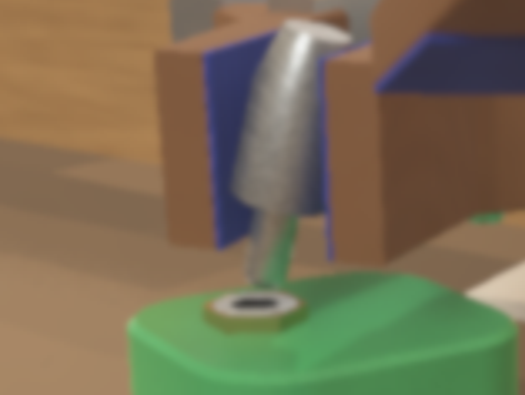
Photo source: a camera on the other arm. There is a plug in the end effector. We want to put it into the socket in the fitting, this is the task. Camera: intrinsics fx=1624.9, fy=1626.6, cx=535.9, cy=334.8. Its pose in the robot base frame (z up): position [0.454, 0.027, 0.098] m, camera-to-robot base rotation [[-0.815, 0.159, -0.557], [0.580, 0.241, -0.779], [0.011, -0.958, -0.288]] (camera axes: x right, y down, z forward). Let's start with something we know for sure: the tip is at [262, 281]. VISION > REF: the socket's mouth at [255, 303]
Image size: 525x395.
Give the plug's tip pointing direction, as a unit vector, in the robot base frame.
[0.16, -0.20, -0.97]

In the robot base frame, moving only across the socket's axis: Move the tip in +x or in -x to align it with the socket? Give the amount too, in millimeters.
0.9 mm +x

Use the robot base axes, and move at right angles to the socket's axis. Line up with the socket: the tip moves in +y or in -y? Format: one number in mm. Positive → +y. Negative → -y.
-0.5

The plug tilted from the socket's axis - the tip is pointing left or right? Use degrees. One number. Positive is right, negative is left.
-13

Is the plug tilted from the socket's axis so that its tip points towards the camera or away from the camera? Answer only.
Away

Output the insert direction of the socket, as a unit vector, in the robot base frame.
[0.00, 0.00, -1.00]

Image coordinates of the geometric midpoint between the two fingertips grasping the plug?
[268, 158]

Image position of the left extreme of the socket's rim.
[230, 304]

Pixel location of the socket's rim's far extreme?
[254, 297]

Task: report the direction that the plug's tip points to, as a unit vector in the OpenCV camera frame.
[-0.26, 0.90, 0.35]

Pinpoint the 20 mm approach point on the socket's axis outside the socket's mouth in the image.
[248, 141]

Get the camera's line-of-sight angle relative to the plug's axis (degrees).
69

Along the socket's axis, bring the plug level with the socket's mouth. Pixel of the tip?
[263, 303]

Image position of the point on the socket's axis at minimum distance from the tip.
[254, 282]

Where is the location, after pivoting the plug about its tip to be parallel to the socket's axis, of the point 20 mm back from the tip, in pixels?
[256, 118]
